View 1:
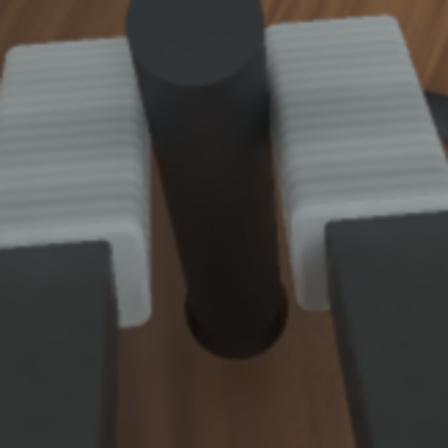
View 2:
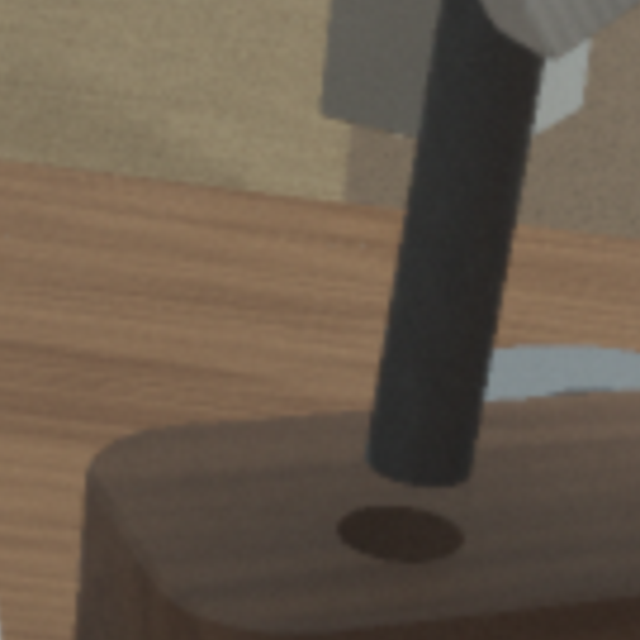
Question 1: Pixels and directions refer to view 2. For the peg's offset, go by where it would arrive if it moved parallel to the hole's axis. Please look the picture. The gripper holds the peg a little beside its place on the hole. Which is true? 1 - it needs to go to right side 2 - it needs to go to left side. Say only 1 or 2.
2

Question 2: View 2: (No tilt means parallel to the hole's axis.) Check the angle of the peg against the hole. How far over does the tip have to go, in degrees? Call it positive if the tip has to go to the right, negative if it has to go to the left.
+3°
